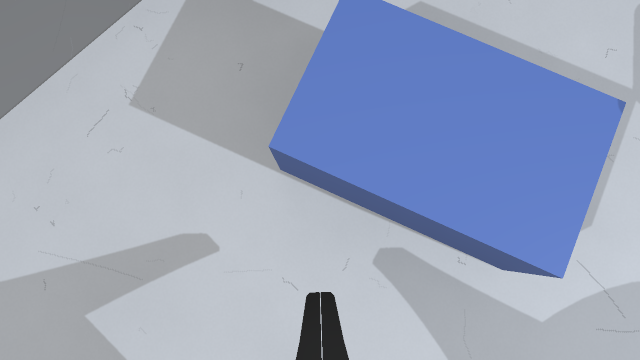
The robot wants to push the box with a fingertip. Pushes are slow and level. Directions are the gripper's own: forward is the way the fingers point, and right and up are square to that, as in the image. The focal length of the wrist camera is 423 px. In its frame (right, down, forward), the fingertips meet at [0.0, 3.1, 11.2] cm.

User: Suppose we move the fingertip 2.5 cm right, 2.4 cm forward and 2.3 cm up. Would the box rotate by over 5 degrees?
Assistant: No.

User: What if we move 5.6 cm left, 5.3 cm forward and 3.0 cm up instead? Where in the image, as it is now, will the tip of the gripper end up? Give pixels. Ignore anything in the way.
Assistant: [138, 103]
